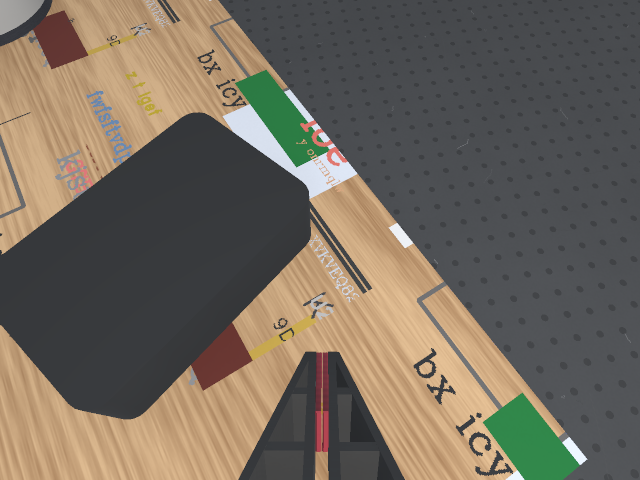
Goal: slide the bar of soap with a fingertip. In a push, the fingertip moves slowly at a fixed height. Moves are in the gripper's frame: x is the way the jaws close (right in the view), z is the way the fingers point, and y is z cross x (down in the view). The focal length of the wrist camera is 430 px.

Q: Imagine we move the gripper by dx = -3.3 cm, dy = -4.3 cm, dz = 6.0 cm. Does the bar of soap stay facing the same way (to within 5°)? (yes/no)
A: no
